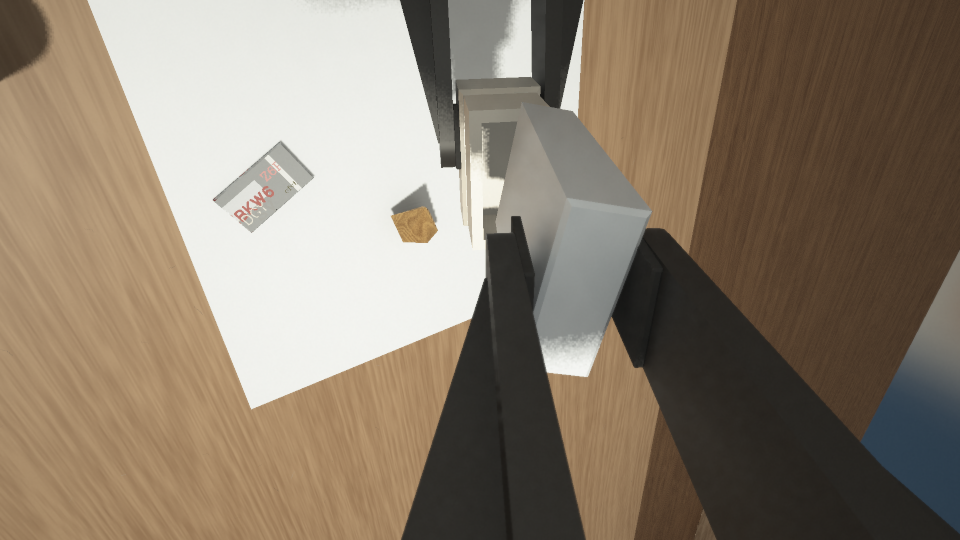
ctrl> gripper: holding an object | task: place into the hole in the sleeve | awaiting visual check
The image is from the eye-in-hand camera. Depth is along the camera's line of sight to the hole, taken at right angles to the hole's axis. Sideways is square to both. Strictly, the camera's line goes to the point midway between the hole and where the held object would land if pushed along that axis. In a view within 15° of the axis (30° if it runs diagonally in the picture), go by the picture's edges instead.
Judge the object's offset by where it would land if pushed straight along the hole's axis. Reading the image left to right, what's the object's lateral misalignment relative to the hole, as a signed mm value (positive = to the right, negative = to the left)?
+7.8 mm

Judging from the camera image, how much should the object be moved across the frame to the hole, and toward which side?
7.8 mm toward the left

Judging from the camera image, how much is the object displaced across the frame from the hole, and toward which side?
7.8 mm toward the right

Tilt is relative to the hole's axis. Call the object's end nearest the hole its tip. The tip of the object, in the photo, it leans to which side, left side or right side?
right

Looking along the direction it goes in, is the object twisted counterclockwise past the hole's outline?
No.

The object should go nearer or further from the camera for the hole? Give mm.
Further, 4.0 mm.

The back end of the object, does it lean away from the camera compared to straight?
No

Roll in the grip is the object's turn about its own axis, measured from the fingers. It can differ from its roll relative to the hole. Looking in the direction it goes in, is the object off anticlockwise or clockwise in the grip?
clockwise
